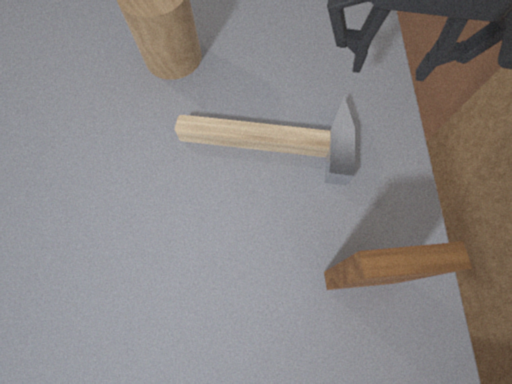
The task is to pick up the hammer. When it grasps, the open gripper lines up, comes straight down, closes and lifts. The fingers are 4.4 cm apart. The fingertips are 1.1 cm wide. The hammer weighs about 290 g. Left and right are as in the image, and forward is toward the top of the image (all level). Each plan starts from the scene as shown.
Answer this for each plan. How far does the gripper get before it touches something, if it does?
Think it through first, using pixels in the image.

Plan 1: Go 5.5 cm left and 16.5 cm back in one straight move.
Path of the gripper's tip: [387, 71] to [340, 284]
Height above the table: 7.3 cm to 7.3 cm
After 13.7 cm, a finger hits the tall wooden block at [439, 243].
Answer: About 13.7 cm

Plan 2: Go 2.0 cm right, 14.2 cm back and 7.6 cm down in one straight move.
Path of the gripper's tip: [387, 71] to [401, 263]
Height above the table: 7.3 cm to -0.3 cm
After 13.7 cm, the body of the gripper hits the tall wooden block at [444, 248].
Answer: About 13.7 cm
